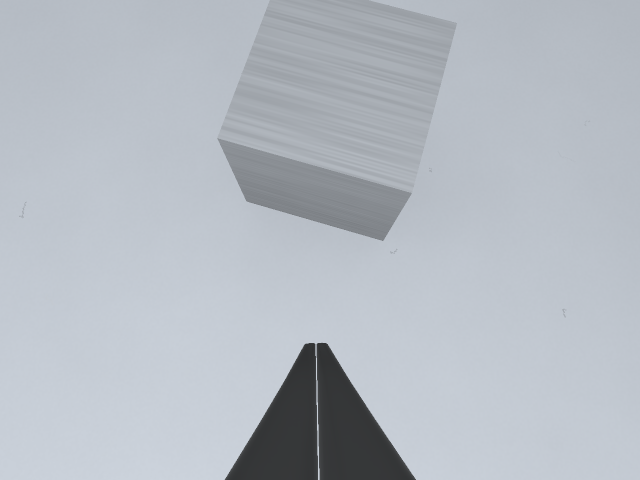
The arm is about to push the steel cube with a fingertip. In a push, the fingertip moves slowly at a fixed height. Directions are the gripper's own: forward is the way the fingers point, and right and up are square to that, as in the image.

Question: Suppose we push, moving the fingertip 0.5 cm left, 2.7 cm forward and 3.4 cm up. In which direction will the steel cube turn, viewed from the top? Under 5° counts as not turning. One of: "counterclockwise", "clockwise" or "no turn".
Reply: clockwise

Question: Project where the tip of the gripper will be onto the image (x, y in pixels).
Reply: (289, 161)

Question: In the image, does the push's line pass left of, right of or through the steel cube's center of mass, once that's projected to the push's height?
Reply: Left of it

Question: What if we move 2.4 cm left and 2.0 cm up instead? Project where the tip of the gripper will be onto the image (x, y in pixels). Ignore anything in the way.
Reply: (188, 272)
